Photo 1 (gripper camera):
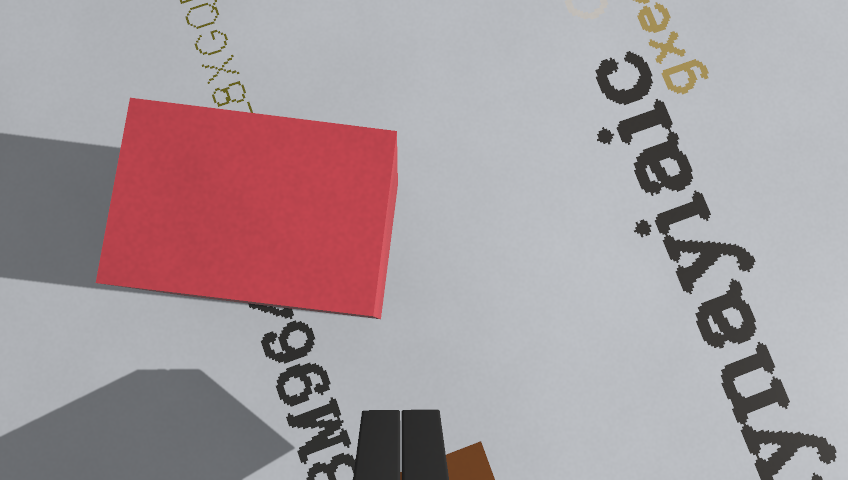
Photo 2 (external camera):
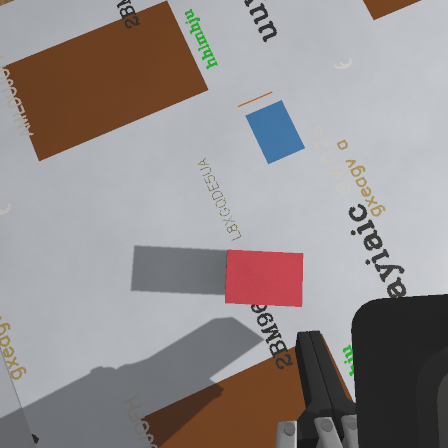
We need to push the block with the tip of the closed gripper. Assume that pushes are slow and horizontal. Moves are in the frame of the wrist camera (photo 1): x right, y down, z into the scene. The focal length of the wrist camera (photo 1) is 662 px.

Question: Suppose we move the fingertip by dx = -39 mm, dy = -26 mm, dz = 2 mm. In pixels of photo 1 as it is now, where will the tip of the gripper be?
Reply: [154, 281]

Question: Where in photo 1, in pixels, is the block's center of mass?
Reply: [274, 224]

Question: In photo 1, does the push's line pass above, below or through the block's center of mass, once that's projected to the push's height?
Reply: Below it

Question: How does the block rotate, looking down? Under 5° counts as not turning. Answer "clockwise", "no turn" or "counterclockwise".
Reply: clockwise

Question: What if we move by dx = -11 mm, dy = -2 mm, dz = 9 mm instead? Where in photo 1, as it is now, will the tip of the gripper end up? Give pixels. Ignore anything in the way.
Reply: [338, 416]
